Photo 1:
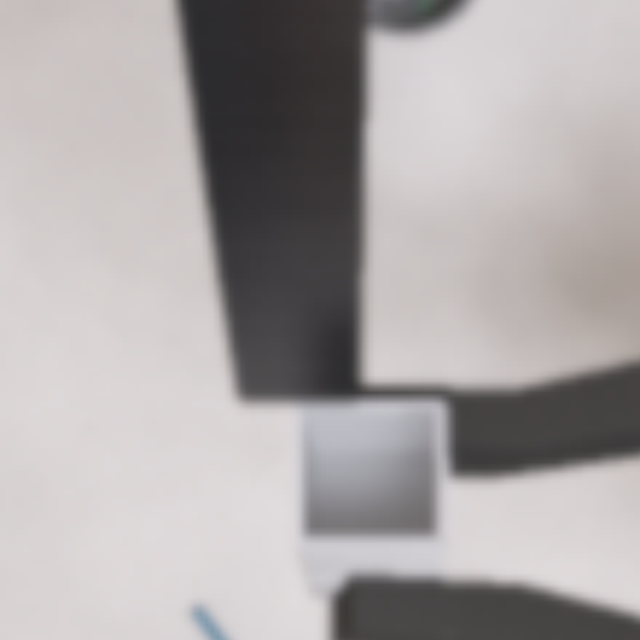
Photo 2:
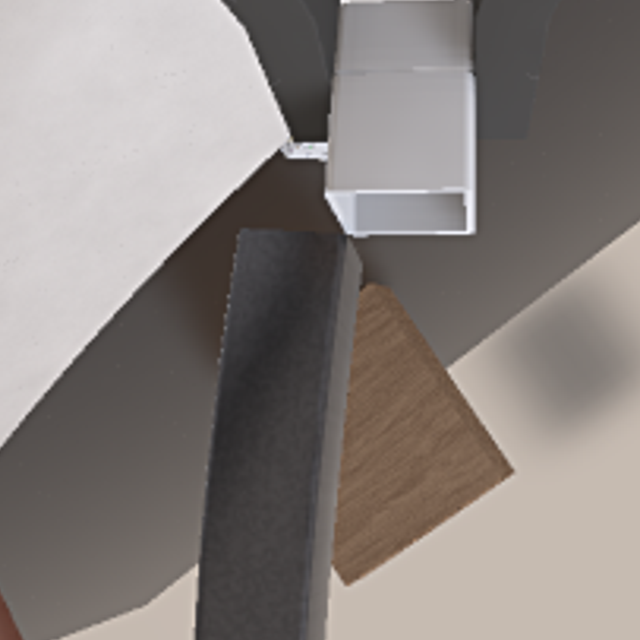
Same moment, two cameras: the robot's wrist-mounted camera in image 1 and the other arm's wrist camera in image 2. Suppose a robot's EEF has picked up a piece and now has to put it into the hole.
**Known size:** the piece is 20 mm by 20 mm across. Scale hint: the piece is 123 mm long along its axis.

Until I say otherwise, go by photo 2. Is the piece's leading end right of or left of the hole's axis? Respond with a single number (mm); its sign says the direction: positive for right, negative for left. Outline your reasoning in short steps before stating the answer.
Tip at (303, 248), hole at (404, 214)
Gap along the axis ≈ 2.5 mm
Pushed straight in, it lands at (304, 235)
Its miss has a component of 99.4 px left
Scale that way ≈ 5.58 px/mm
Offset = 99.4 / 5.58 = 17.8 mm
=> -17.8
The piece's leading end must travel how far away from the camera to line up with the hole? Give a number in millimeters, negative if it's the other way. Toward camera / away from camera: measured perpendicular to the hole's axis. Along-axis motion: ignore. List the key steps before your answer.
Photo 2: tip at (303, 248), hole at (404, 214)
Photo 1: tip at (300, 347), hole at (370, 472)
Let g be the gap along the axis, d the offset away from photo 2's camera, and s the offset to the right in photo 2
s ≈ -17.8 mm
In photo 2 it looks 6.6 mm out along the axis: 0.95 g + 0.32 d + 0.02 s = 6.6
In photo 1 it looks -9.4 mm across the axis (right is positive): -0.97 d - 0.25 s = -9.4
Solving: g = 2.5 mm, d = 14.3 mm
=> -14.3
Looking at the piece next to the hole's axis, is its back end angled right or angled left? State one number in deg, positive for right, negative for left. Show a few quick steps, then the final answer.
Tip at (303, 248)
50 mm back along its center line: (271, 520)
If it were straight, that would be at (297, 521)
The difference has a component of 25.2 px left
At about 5.51 px/mm, that's 25.2 / 5.51 = 4.6 mm
Its back end leans asin(4.6 / 50) = 5° that way, so its tip points right
=> -5
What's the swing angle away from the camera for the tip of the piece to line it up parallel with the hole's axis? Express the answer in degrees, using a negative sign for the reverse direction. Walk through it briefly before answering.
If it were straight, the piece would be seen about 74° from end-on
It's seen about 73° from end-on
Its back end leans 74 - 73 = 1° toward the camera, so its tip points away from the camera
=> -1
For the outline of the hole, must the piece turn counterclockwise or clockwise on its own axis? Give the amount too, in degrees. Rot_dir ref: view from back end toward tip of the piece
0°
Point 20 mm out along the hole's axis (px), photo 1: (366, 427)
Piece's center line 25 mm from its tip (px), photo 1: (294, 263)
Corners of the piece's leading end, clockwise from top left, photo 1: (240, 292), (363, 293), (362, 404), (234, 403)
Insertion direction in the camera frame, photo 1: [0.00, 0.33, 0.94]
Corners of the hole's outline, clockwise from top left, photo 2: (333, 194), (465, 192), (467, 231), (353, 233)
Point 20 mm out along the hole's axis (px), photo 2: (402, 329)
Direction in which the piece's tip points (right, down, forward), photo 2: [0.09, -0.99, 0.13]
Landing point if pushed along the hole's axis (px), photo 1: (301, 353)
